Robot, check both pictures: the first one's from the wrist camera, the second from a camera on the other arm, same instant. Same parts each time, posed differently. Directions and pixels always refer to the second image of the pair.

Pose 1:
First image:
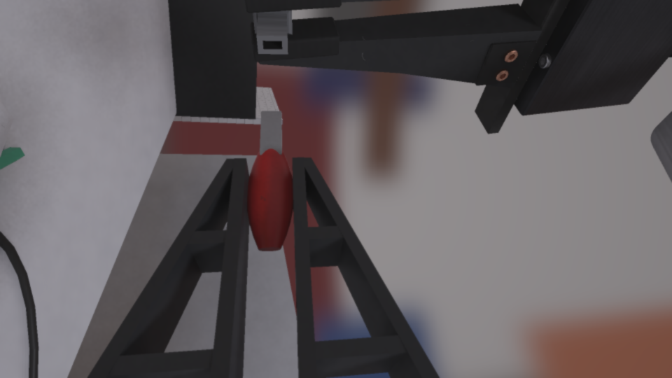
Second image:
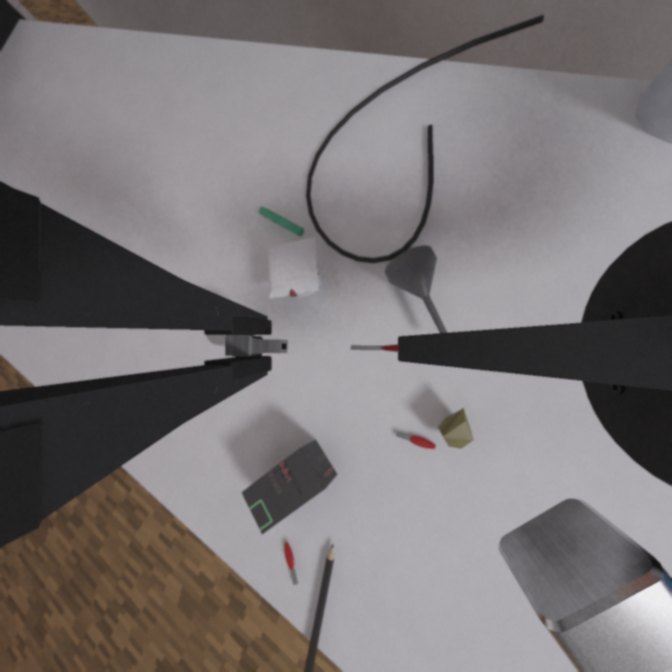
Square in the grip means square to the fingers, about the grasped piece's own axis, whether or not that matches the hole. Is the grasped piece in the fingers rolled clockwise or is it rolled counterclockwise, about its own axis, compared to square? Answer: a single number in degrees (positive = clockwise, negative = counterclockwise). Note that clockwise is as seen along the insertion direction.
0
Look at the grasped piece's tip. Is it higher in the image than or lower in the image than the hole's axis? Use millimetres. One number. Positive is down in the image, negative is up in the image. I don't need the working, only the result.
0.0
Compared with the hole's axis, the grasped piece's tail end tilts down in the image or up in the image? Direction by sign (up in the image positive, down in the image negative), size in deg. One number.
0
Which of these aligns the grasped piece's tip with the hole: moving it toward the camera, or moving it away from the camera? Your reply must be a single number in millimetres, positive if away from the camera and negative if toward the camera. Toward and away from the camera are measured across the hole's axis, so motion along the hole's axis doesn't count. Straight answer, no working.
0.0
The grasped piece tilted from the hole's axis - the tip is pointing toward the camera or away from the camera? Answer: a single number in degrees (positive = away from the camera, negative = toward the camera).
0

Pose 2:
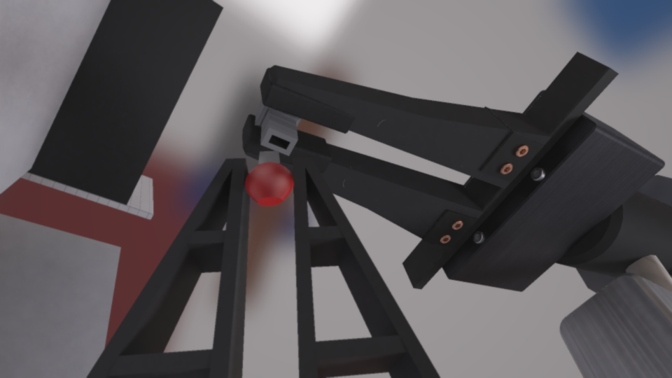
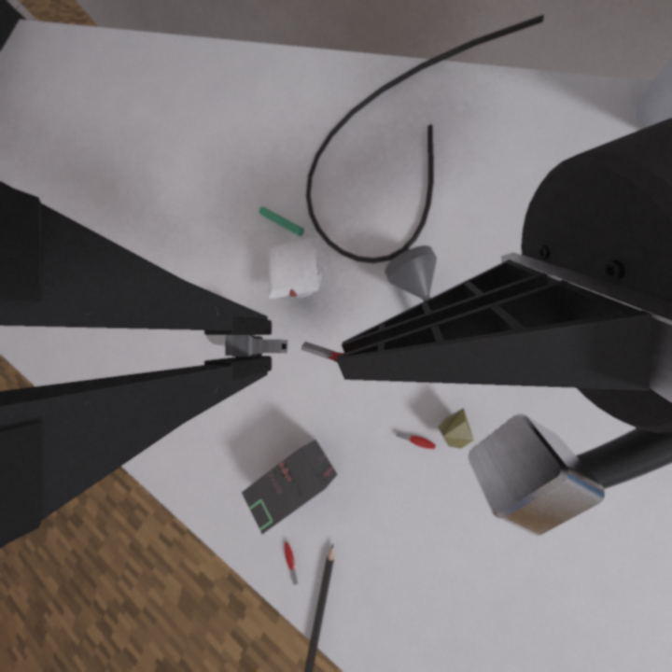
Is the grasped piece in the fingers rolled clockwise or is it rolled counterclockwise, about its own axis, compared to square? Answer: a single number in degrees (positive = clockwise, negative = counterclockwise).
-1
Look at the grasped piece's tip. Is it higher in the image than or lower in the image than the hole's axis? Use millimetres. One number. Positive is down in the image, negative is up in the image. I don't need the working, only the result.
-0.6
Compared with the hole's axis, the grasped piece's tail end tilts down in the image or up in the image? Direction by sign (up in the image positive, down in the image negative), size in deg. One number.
-18
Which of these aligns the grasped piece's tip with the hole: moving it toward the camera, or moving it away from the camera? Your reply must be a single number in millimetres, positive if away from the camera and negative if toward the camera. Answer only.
-2.6
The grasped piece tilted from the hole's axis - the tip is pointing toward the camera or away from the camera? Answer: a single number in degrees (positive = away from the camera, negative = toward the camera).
-7

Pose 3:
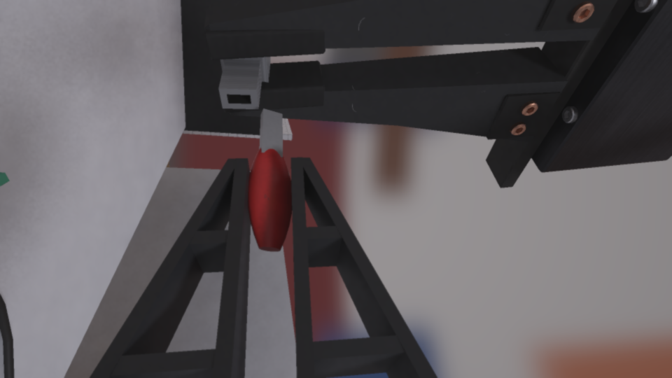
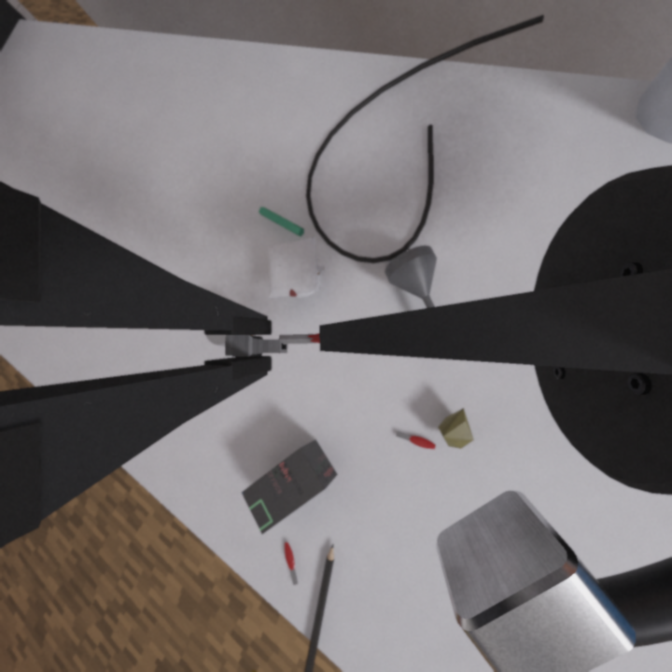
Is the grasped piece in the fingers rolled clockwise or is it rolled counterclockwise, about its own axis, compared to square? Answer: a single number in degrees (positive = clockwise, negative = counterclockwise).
21
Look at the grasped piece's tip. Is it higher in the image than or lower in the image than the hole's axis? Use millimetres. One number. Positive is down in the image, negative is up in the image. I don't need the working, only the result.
-2.7
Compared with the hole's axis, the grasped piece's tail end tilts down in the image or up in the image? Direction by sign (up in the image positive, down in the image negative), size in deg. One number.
2
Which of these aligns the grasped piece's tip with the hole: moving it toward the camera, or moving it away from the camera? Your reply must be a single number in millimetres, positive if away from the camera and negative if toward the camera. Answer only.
7.3
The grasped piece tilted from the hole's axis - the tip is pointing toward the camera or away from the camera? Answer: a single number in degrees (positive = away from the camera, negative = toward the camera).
2
